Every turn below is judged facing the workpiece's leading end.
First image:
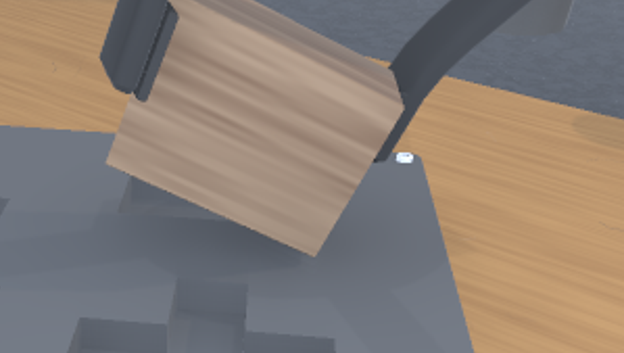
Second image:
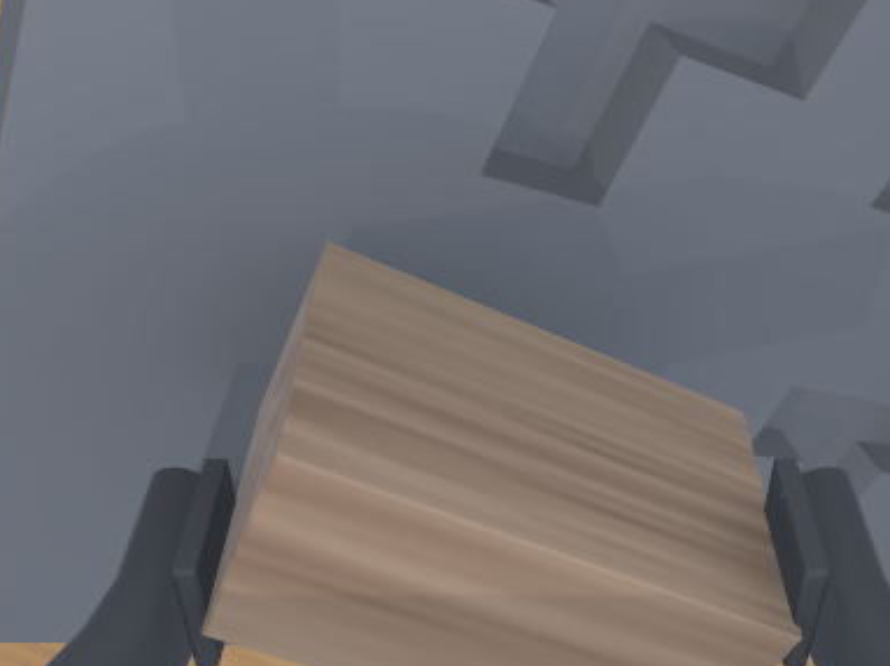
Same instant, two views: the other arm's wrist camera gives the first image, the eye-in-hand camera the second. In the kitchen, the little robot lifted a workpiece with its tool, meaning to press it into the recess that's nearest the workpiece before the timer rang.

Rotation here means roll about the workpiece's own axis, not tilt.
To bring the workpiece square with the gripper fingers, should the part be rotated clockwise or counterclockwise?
clockwise
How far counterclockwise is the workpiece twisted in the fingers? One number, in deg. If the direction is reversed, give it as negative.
25
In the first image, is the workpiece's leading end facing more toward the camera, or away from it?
away
